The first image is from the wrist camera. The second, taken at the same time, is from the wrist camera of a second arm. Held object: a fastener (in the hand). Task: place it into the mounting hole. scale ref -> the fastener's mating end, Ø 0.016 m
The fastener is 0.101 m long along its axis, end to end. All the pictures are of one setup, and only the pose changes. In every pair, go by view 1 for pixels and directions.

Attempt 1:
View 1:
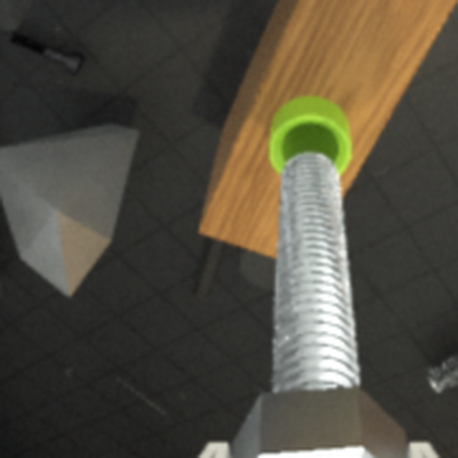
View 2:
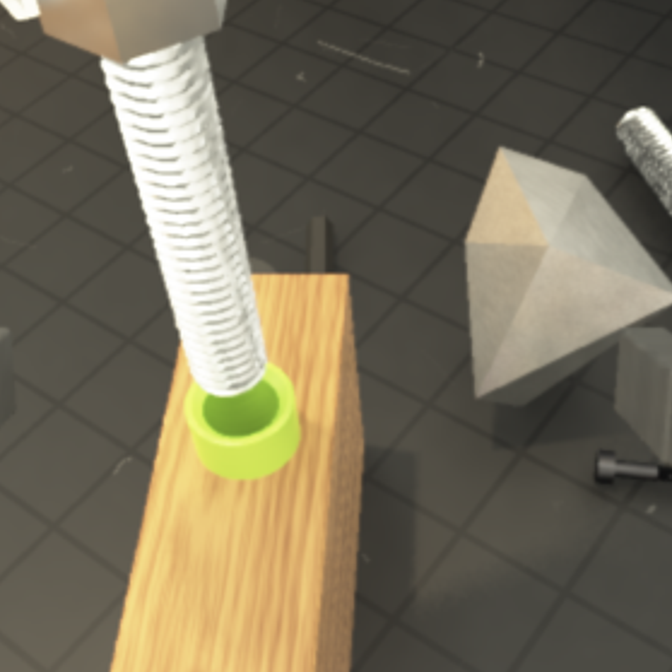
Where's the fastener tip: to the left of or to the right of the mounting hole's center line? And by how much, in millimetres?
Left, 0.1 mm

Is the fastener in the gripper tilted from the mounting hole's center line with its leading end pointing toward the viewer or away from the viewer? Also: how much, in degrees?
Away, 4 deg
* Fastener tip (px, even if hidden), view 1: [309, 176]
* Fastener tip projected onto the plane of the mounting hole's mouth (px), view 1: [309, 164]

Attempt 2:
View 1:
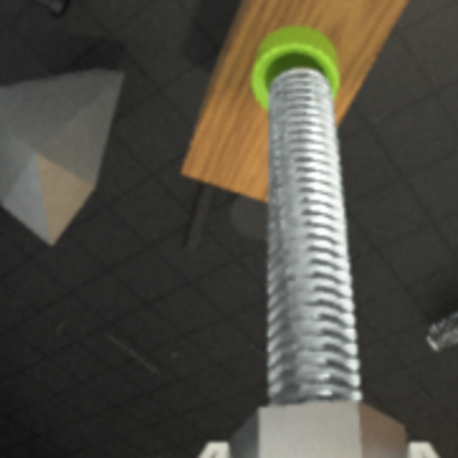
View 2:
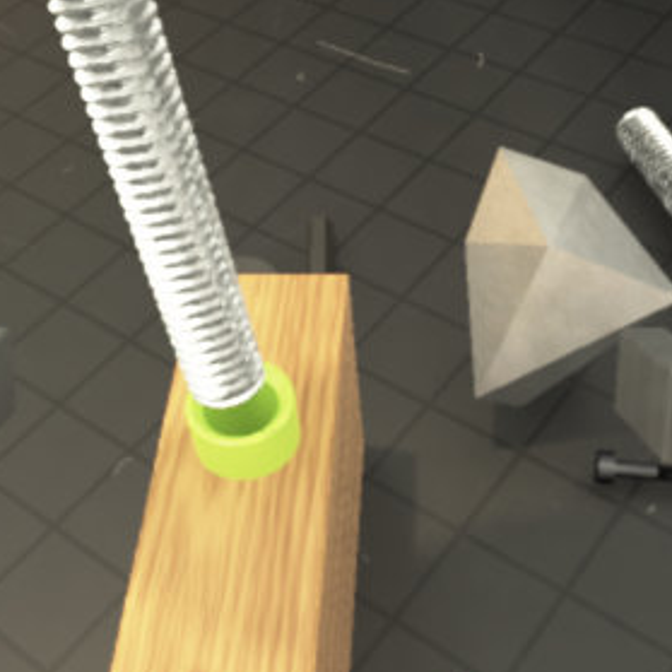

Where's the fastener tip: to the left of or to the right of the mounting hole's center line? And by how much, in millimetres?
Right, 1.5 mm

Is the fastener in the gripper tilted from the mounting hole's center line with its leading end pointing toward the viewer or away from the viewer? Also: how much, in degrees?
Toward, 10 deg
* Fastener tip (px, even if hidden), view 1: [300, 91]
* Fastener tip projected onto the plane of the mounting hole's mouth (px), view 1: [301, 75]

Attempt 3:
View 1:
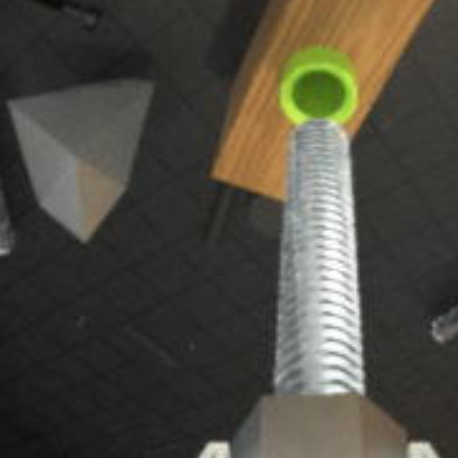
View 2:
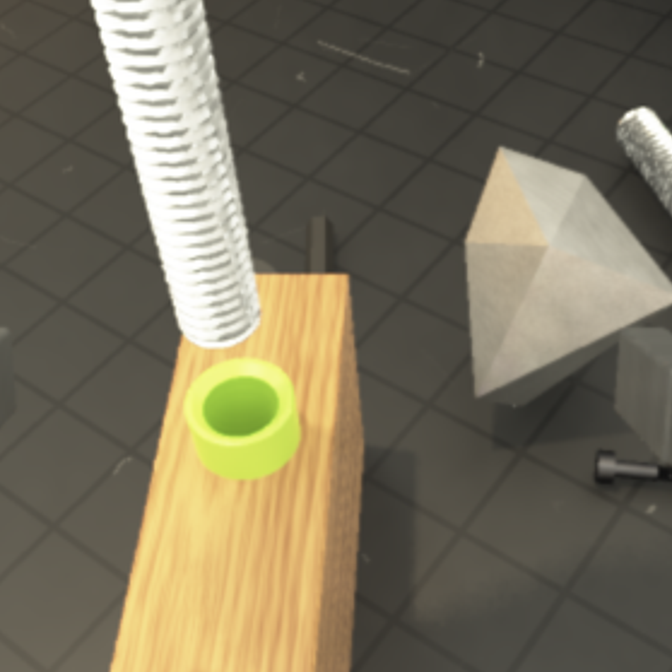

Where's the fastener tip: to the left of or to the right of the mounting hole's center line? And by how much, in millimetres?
0.0 mm

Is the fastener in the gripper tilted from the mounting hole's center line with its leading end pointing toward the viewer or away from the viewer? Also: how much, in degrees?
0 deg
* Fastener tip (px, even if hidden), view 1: [318, 141]
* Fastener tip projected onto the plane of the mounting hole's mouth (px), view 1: [318, 98]

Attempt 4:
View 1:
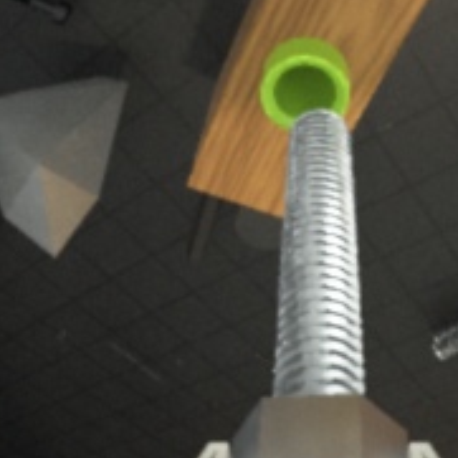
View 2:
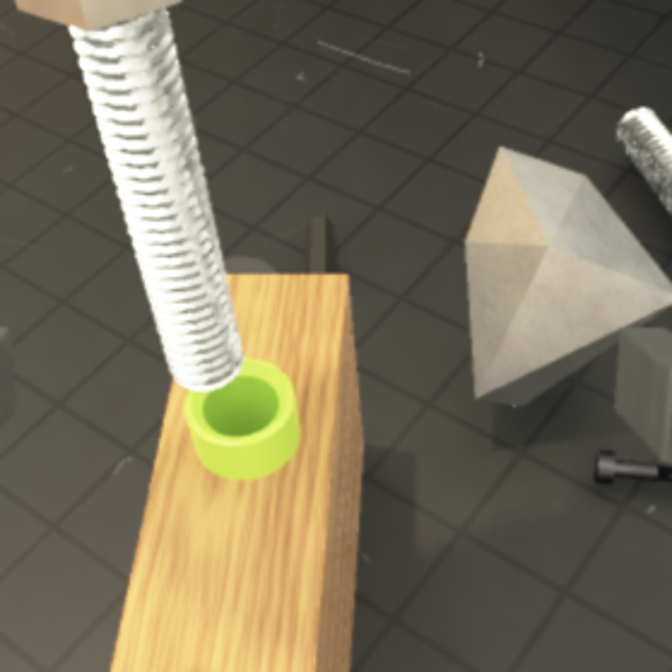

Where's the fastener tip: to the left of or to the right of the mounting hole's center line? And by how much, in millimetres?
Right, 4.0 mm

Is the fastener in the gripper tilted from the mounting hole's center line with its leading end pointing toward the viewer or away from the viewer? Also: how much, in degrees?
Toward, 2 deg
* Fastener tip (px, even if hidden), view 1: [319, 133]
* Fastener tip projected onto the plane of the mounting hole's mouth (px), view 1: [319, 127]

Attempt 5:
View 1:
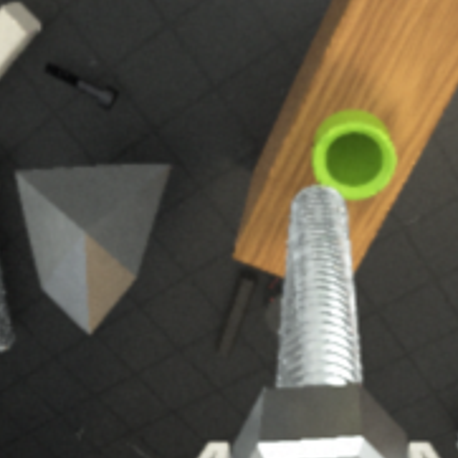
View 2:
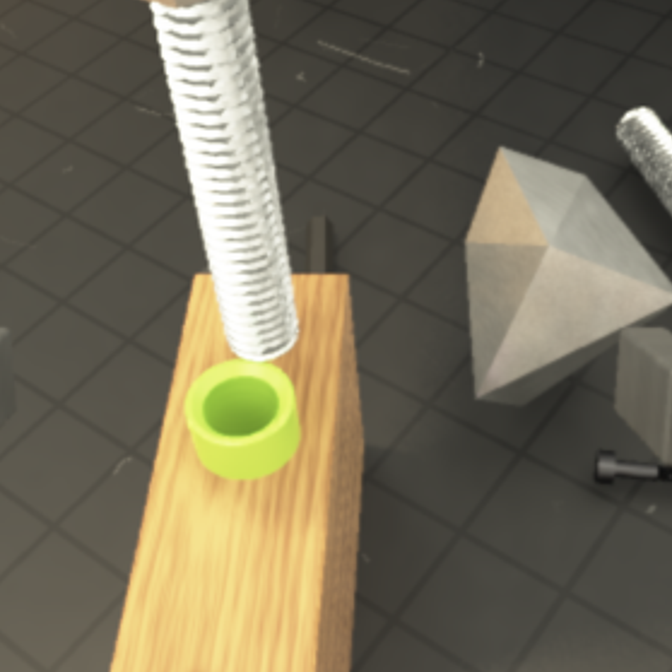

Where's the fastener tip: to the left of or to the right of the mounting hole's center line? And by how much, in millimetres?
Left, 10.8 mm

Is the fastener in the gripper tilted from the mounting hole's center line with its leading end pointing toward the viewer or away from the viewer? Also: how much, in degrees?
0 deg
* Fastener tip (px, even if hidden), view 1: [318, 208]
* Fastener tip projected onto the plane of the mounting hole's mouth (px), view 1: [318, 206]
